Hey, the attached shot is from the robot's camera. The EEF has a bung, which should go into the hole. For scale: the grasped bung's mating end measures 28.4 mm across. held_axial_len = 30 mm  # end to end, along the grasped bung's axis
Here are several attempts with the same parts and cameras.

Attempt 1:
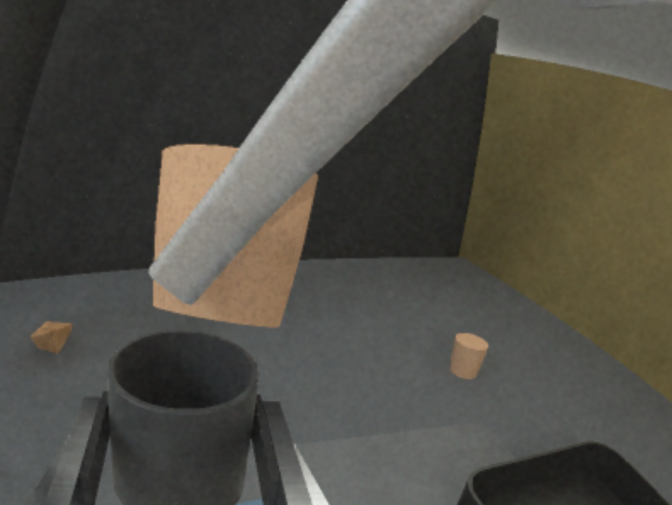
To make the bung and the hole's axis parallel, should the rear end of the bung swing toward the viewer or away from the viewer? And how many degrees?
23° toward

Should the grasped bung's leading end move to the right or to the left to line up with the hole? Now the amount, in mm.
6 mm left
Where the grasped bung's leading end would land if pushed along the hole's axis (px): (212,372)
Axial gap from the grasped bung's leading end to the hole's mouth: 13 mm

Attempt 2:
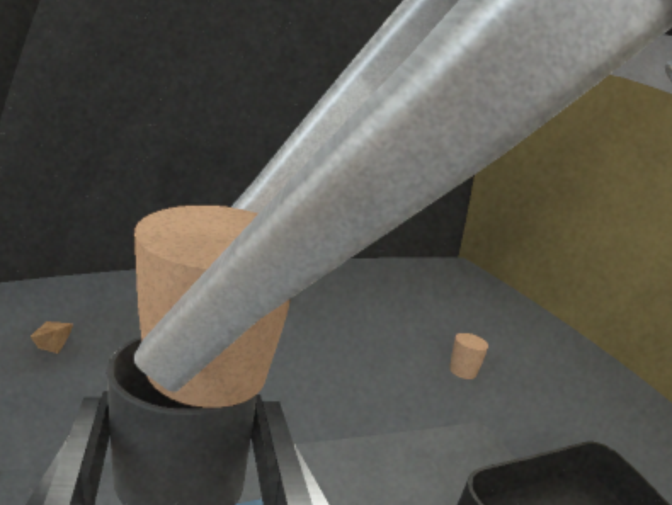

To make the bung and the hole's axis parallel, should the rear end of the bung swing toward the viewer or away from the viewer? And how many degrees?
3° away

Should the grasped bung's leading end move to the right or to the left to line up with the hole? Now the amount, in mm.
5 mm left
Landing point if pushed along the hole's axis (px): (205,371)
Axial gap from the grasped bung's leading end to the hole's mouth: 1 mm

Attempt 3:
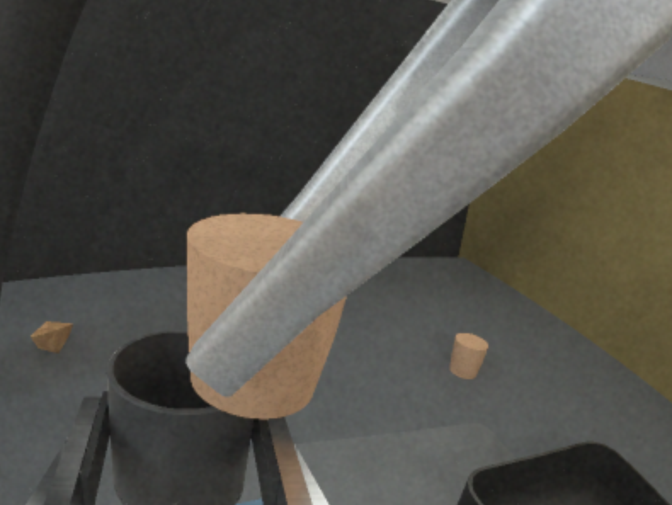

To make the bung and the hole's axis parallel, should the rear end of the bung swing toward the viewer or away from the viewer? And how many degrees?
0°

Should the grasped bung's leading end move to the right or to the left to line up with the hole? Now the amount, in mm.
14 mm left
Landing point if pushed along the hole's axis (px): (251,383)
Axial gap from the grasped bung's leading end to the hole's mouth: 1 mm

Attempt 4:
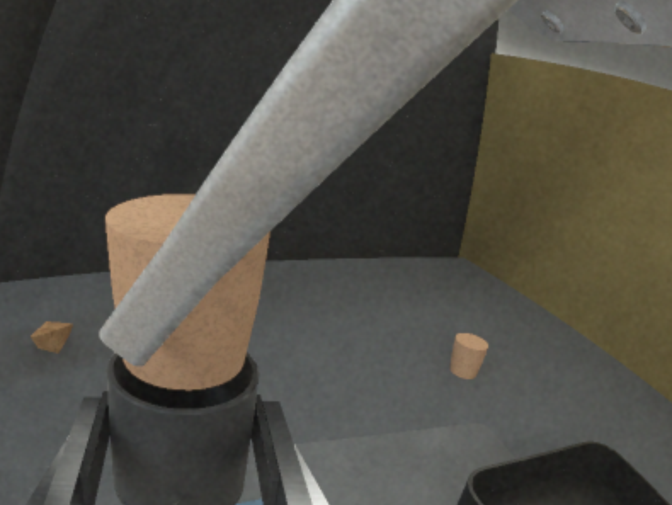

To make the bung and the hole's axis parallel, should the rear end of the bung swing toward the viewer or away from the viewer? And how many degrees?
0°

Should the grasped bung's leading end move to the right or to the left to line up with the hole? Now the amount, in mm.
0 mm
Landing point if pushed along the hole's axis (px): (183,366)
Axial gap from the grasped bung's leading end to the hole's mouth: 3 mm

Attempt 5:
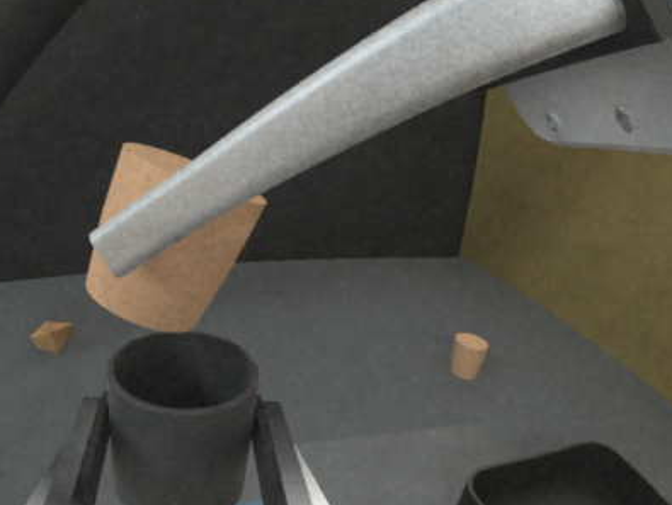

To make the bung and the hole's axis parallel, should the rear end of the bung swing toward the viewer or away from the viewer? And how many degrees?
4° toward

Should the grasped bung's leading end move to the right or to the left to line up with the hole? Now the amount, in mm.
9 mm right
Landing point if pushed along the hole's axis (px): (142,345)
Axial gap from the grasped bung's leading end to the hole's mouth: 11 mm

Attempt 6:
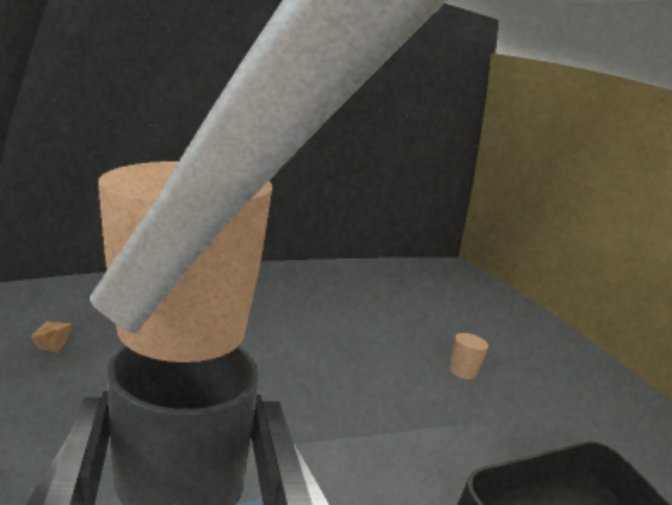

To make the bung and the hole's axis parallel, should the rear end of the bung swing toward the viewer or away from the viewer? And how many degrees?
0°

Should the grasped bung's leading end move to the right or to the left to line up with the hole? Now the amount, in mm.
1 mm right
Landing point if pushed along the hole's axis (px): (179,371)
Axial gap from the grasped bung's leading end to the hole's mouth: 10 mm
